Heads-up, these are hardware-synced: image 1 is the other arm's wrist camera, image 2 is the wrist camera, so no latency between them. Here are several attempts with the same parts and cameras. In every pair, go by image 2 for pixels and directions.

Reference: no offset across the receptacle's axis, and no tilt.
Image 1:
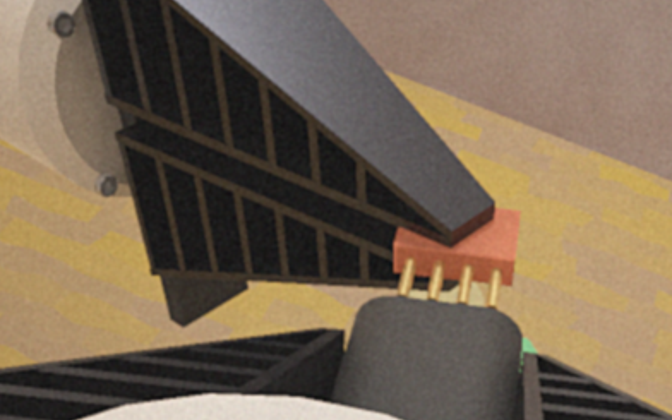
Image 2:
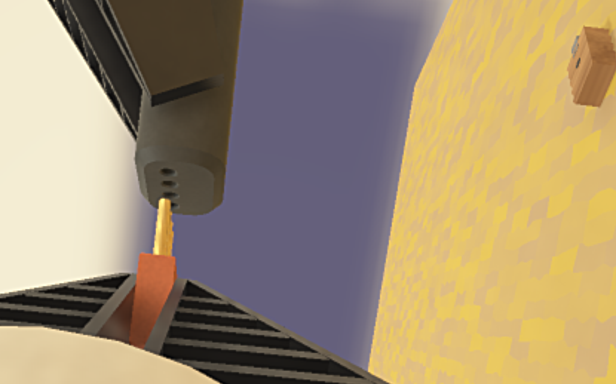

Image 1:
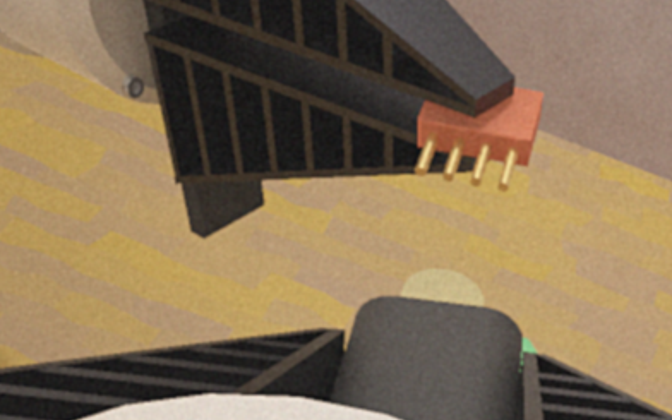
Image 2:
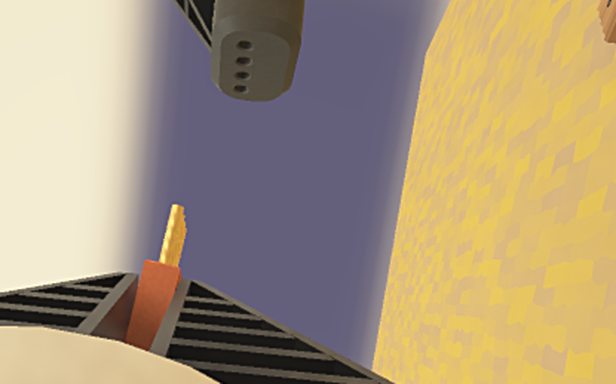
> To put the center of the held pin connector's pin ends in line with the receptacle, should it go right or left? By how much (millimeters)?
8.6 mm right

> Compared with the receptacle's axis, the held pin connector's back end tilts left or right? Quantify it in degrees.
7 degrees left

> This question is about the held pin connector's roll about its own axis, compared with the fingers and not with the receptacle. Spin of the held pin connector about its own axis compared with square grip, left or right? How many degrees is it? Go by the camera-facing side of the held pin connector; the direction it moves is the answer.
0 degrees

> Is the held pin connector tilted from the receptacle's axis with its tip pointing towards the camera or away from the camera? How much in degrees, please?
6 degrees towards

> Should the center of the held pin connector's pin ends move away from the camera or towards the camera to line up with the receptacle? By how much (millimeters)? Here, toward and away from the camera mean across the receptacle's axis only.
0.4 mm away

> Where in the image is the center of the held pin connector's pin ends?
(180, 217)

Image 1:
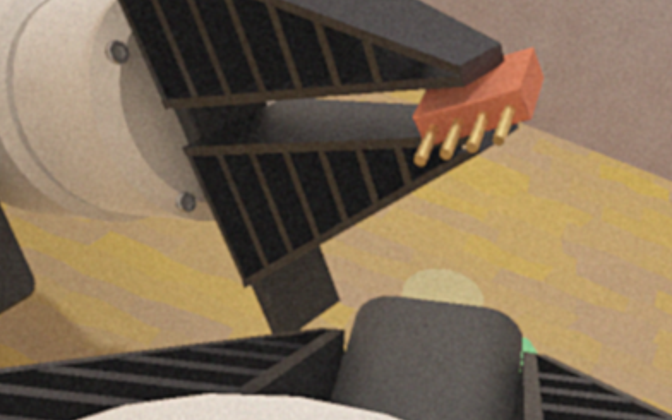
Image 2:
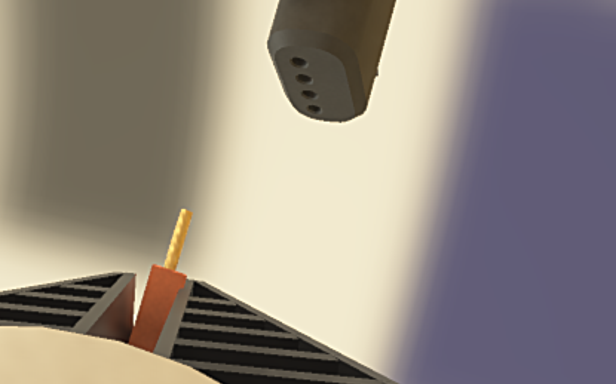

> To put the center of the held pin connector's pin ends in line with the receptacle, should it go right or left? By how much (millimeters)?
14.6 mm right

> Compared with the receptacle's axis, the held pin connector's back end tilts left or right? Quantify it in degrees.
1 degree left

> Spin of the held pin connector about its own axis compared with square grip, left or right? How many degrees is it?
6 degrees right

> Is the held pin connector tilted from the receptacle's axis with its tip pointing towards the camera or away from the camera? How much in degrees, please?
6 degrees towards

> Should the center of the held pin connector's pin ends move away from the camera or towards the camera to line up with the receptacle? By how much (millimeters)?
4.5 mm towards

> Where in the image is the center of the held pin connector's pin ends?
(184, 218)
